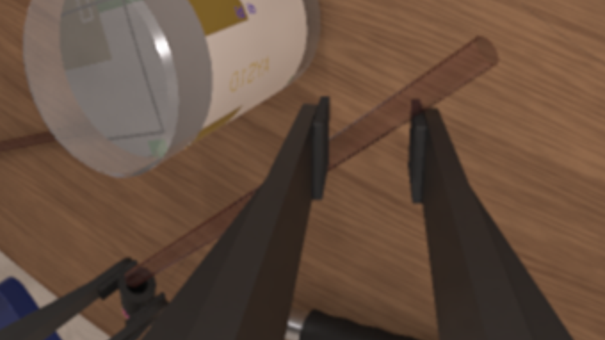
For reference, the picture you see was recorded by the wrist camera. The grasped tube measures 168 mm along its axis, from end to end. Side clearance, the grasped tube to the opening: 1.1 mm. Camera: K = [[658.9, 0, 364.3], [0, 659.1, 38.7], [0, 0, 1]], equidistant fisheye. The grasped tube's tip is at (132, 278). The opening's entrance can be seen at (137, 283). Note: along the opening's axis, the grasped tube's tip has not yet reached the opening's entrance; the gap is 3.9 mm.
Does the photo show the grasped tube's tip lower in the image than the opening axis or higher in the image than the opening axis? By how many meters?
Higher, 0.001 m
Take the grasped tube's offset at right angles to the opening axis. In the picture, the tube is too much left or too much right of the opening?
Too much left
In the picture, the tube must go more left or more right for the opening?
More right
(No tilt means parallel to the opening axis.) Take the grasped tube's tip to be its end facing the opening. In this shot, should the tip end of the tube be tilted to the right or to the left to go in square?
It should be tilted to the right.
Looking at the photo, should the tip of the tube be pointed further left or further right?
It should be pointed further right.
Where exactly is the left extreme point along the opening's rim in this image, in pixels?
(126, 282)
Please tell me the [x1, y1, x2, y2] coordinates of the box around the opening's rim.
[126, 273, 148, 294]
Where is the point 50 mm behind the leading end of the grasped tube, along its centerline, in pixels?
(189, 243)
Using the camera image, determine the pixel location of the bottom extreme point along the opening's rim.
(135, 294)
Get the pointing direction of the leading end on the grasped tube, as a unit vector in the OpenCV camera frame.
[-0.62, 0.50, 0.60]
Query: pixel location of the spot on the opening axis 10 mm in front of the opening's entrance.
(136, 276)
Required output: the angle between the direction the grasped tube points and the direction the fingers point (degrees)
61 deg
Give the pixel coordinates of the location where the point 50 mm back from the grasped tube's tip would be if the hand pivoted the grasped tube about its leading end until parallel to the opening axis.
(128, 233)
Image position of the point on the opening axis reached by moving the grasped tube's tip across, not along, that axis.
(137, 281)
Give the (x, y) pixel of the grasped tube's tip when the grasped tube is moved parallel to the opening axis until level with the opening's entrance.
(132, 281)
